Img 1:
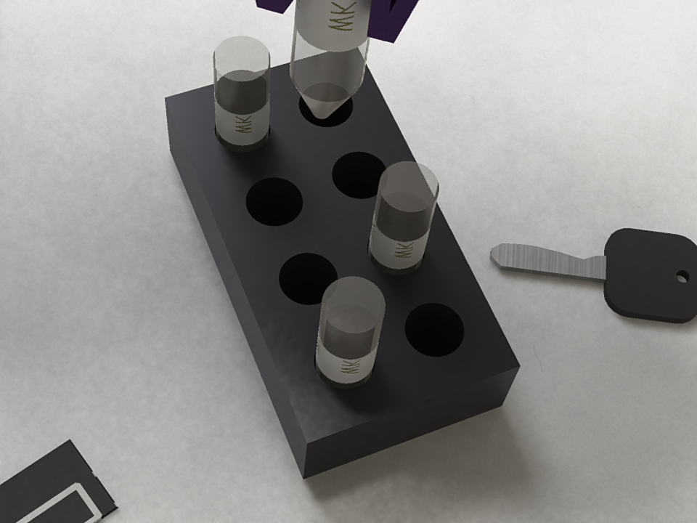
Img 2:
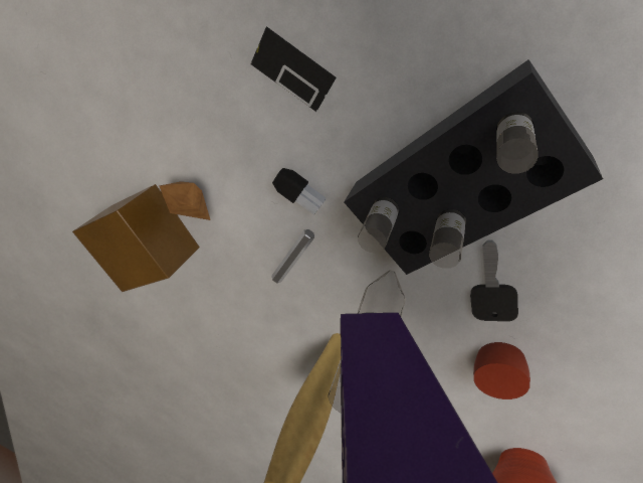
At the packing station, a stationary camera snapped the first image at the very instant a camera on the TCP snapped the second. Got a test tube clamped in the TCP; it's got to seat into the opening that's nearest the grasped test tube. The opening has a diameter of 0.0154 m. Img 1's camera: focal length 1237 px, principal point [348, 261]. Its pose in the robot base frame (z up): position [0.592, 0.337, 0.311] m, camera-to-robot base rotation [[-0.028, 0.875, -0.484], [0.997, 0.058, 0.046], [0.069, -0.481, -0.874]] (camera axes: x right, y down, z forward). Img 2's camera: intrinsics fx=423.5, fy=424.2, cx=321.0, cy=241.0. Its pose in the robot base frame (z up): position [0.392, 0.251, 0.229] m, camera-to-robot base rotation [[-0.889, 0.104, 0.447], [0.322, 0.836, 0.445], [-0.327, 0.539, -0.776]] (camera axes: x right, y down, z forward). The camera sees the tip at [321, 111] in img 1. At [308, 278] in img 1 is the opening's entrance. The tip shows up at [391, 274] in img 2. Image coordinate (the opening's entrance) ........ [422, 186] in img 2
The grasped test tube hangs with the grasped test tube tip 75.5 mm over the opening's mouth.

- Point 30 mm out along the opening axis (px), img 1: [313, 219]
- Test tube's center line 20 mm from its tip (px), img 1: [329, 49]
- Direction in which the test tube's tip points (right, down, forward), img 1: [-0.10, 0.49, 0.87]
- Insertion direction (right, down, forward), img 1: [-0.07, 0.48, 0.87]
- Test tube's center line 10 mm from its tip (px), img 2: [386, 291]
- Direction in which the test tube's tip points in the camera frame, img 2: [0.31, -0.56, 0.77]
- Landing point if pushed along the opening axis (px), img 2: [420, 186]
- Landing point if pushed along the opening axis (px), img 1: [306, 282]
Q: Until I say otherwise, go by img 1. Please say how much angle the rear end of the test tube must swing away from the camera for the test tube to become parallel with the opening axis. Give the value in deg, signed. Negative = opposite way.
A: -1
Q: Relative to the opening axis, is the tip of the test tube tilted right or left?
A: Left
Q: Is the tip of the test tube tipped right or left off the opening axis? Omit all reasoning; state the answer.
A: Left
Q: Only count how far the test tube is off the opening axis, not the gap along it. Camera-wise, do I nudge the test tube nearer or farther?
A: farther
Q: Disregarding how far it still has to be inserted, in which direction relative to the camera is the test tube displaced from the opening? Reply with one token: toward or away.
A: toward
